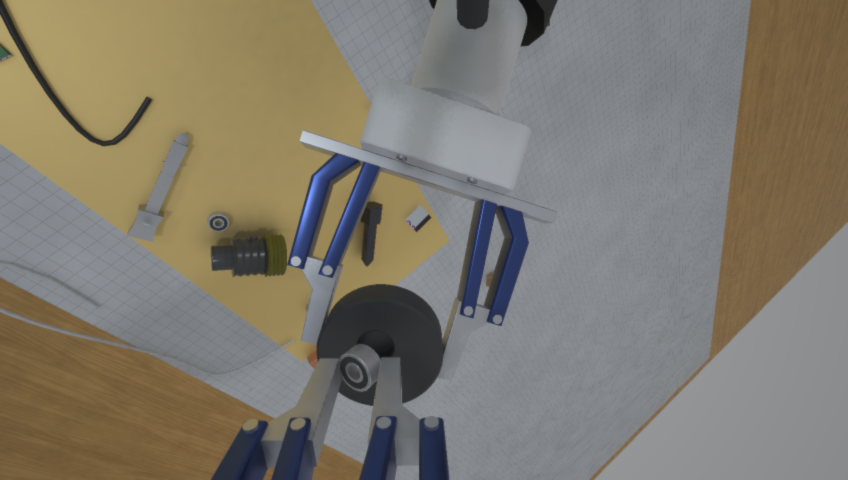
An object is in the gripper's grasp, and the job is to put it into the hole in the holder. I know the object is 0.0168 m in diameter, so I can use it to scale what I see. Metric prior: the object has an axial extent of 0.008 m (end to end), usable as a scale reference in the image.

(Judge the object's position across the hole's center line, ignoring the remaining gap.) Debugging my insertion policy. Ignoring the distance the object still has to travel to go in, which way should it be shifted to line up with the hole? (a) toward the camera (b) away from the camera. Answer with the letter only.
b
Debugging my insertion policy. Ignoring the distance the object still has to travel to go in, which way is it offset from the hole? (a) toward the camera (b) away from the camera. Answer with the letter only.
a
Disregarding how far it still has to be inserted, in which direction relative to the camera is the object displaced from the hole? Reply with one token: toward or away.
toward
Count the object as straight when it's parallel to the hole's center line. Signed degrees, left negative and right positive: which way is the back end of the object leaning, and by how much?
-29°
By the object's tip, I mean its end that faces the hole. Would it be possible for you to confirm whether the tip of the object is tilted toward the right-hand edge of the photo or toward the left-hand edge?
It is tilted toward the right-hand edge.
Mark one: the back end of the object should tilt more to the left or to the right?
right
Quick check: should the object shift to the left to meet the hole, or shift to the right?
It should shift to the right.
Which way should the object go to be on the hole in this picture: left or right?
right
